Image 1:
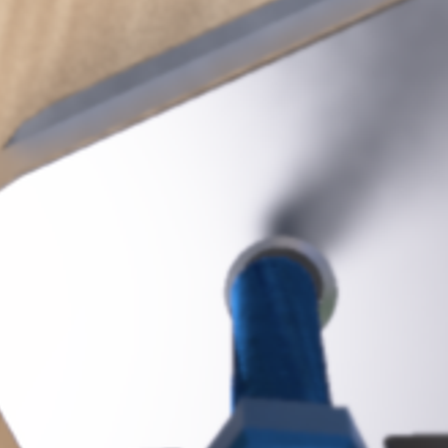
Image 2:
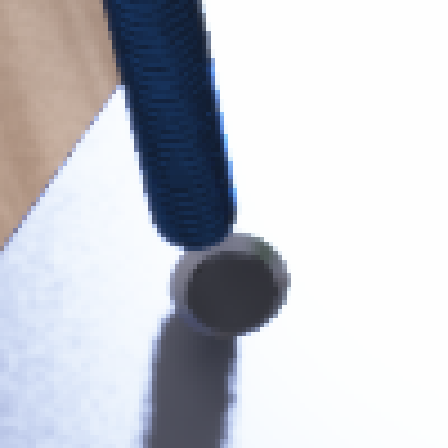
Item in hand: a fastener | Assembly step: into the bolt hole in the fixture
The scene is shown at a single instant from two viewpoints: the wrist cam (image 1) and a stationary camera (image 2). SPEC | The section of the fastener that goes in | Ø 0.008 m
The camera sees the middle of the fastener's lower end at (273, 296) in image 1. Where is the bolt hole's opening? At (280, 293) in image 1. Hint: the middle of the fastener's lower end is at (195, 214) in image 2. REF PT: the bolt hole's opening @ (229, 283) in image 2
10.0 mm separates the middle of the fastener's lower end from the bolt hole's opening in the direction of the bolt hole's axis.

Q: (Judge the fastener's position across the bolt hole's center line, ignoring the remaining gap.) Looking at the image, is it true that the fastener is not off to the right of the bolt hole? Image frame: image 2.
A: Yes
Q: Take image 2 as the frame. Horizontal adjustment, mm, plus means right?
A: 2 mm
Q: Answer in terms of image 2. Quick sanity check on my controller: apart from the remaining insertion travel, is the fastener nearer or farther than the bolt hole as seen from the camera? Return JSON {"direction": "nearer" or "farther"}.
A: {"direction": "farther"}
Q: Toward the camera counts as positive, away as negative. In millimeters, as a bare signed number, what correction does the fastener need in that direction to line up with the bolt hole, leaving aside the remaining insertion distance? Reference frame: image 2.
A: 2
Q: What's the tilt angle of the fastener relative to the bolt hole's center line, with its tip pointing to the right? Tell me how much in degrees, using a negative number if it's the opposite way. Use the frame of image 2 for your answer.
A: 0
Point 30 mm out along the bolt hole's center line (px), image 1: (288, 395)
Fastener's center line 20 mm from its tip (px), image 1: (278, 365)
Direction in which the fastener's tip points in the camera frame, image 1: [-0.07, -0.42, 0.90]
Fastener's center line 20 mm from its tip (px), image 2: (171, 92)
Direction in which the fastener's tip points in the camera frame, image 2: [0.00, 0.44, 0.90]
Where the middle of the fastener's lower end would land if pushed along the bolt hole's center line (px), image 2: (206, 268)
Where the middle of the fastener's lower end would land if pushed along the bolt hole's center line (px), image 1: (271, 267)
